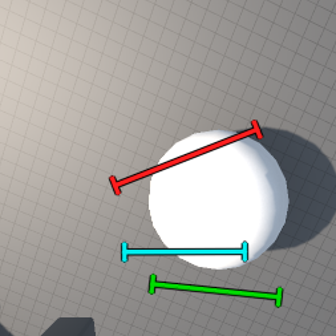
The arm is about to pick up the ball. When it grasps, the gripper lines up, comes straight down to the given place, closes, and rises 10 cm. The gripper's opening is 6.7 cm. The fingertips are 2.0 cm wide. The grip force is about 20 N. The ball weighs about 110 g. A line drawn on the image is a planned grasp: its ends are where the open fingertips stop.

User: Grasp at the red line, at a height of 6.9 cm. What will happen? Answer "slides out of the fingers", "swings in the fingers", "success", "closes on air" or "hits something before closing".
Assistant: closes on air
